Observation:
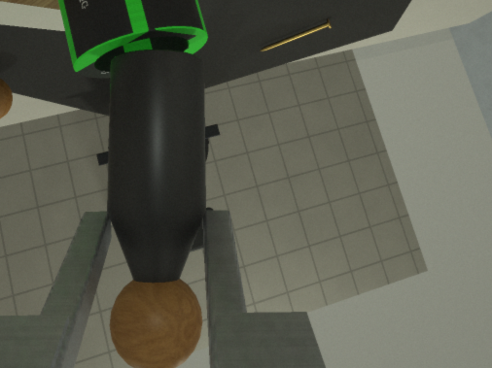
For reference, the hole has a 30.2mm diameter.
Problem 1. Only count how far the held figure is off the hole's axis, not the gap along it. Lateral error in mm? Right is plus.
4 mm
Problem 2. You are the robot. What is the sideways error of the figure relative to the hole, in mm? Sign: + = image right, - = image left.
+4 mm
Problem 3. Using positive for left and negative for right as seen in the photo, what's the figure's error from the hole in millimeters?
-4 mm
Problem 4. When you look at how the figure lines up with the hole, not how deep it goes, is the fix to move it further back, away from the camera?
Yes
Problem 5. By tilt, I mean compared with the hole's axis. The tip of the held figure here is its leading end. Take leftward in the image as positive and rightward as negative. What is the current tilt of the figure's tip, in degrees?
-14°
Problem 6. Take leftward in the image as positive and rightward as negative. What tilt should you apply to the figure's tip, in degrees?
14°
